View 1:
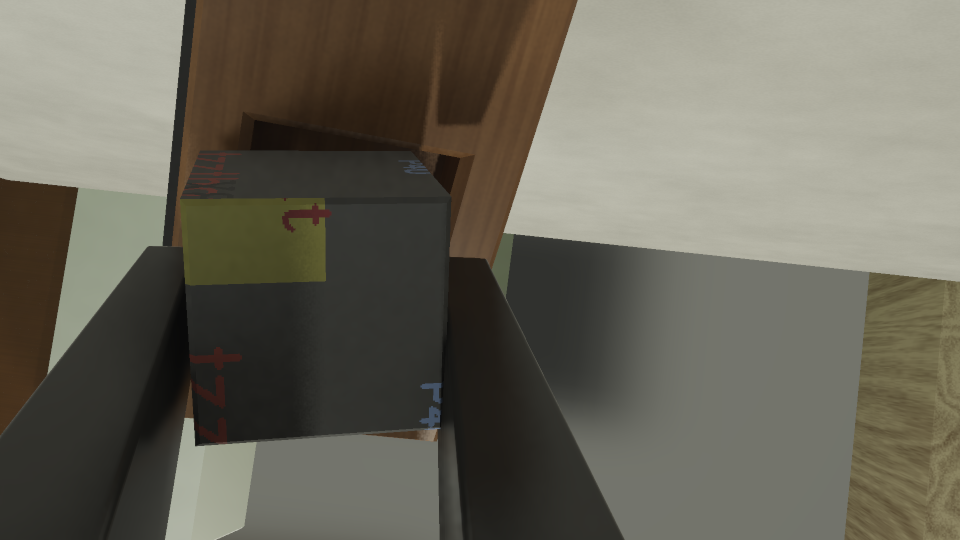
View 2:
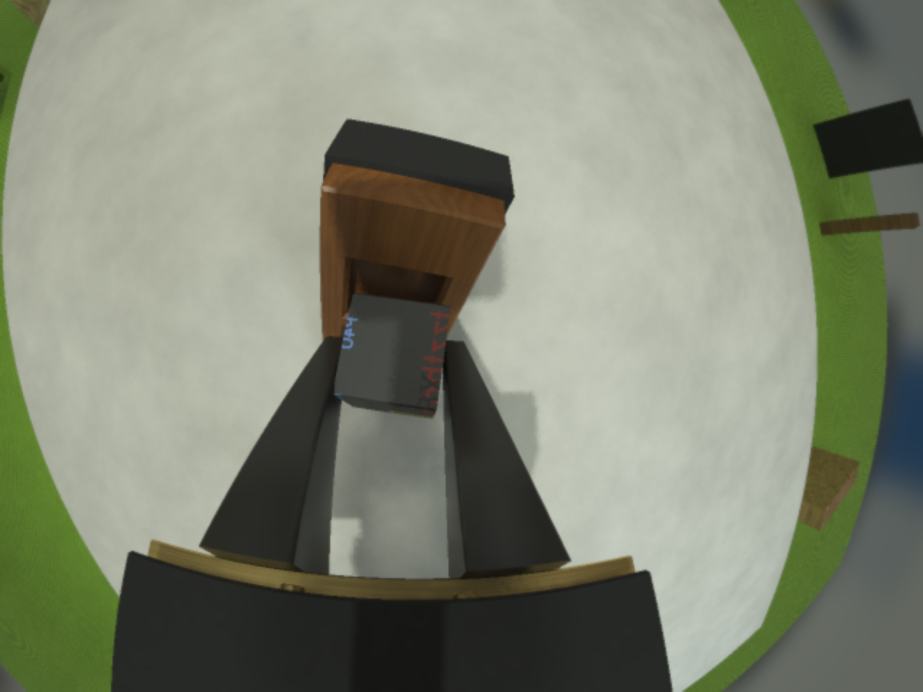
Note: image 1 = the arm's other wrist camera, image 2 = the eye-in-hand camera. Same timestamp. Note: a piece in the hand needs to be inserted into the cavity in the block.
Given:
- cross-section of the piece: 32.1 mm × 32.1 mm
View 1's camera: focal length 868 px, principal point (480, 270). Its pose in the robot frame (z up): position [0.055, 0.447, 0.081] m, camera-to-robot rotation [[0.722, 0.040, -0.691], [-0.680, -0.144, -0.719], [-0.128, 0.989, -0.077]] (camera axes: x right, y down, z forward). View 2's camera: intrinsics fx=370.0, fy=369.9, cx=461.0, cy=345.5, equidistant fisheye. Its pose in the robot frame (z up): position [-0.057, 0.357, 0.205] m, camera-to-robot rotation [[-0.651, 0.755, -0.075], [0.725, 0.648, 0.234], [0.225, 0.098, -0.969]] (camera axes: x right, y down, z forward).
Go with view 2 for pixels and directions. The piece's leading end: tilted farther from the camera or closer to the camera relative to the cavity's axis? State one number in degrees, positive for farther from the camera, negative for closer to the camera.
-15
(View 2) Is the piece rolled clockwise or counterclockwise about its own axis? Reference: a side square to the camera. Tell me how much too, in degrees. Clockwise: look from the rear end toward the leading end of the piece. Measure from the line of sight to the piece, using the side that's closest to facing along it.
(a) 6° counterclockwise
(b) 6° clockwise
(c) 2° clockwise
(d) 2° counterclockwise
a
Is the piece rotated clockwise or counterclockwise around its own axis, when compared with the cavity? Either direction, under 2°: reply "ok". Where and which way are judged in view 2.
Counterclockwise
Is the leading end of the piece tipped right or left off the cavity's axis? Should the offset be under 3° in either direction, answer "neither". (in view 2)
neither
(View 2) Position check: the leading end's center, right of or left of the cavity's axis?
Right
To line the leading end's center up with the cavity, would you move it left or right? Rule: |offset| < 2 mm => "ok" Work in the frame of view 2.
Left
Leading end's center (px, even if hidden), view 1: (309, 248)
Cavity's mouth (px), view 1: (341, 233)
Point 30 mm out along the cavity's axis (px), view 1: (344, 341)
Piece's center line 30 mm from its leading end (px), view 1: (320, 313)
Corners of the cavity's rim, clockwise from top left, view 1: (253, 124), (461, 162), (416, 325), (228, 300)
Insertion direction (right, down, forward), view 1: [-0.15, -0.54, 0.83]
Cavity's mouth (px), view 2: (391, 299)
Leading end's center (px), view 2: (403, 315)
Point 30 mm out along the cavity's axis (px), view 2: (380, 372)
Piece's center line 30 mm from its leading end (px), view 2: (390, 397)
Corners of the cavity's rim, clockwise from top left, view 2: (350, 261), (446, 280), (425, 330), (346, 316)
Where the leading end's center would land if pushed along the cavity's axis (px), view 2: (405, 301)
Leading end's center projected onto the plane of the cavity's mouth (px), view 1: (310, 229)
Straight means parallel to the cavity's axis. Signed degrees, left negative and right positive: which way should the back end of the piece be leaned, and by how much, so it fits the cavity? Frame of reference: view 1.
-4°
